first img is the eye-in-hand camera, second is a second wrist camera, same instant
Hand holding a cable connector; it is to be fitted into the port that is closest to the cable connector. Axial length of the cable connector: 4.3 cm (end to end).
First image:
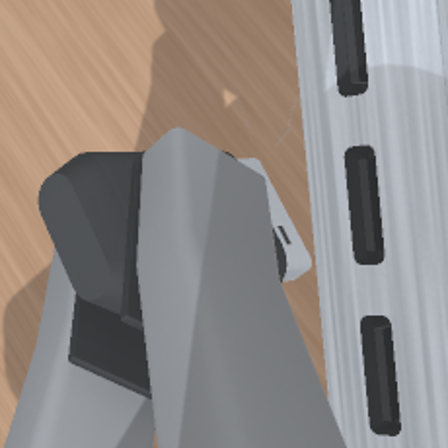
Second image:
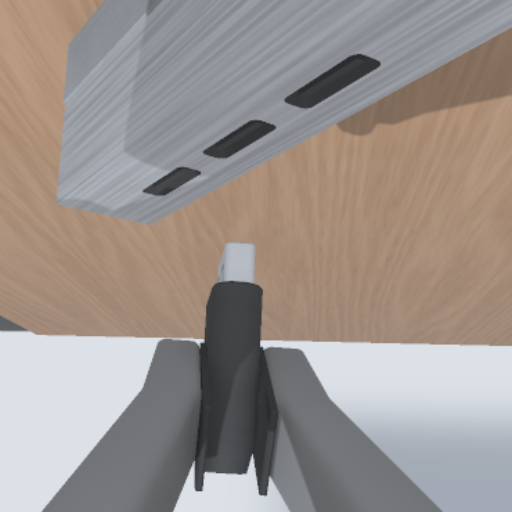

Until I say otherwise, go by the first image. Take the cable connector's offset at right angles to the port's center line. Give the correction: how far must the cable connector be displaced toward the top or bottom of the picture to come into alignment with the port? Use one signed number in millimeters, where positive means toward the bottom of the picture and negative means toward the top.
-0.9 mm
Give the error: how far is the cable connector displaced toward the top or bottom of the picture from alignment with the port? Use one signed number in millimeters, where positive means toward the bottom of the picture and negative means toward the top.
+0.9 mm
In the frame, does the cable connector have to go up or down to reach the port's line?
It has to go up in the frame.
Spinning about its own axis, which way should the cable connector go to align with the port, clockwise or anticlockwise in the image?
It should go clockwise.
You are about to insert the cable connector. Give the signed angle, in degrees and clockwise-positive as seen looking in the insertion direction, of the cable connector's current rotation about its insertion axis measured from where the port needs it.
-27°
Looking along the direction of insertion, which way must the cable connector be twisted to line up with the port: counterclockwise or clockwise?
clockwise
